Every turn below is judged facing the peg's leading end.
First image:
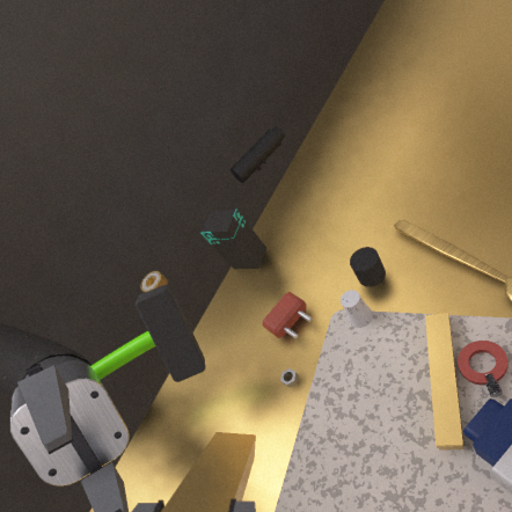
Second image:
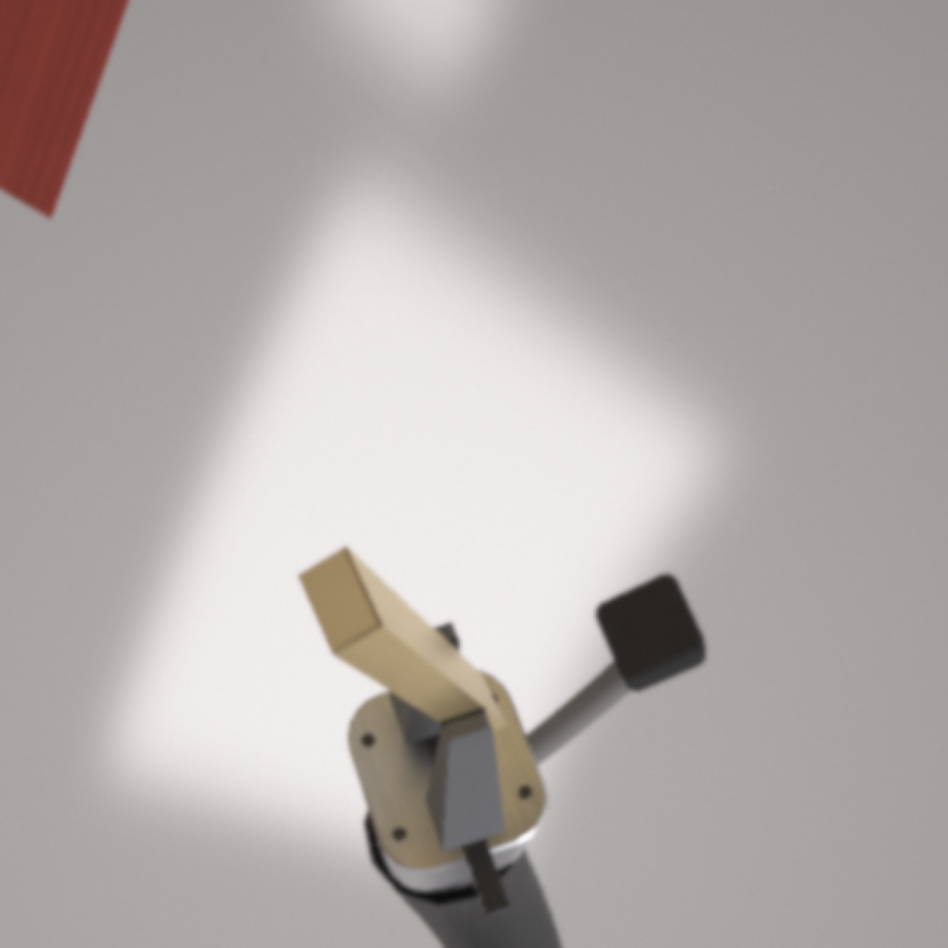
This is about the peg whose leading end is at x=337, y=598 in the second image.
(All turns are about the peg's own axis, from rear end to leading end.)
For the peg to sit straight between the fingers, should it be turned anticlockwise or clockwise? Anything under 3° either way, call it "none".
clockwise
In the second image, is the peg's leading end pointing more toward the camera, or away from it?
toward
